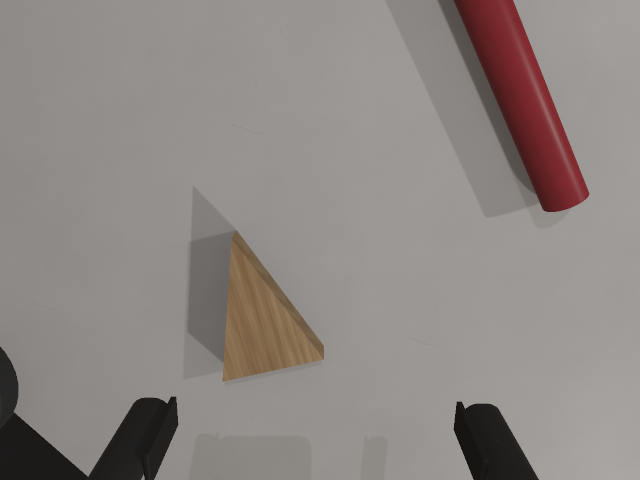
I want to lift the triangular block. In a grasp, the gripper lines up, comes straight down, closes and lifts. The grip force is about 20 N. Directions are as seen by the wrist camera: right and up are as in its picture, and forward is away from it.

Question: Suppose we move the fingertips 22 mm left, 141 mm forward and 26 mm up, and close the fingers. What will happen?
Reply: It's held firmly, and lifts cleanly.

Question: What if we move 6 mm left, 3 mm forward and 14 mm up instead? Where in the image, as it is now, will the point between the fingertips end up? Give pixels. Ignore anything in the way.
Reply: (296, 361)

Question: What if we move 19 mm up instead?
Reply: (316, 346)
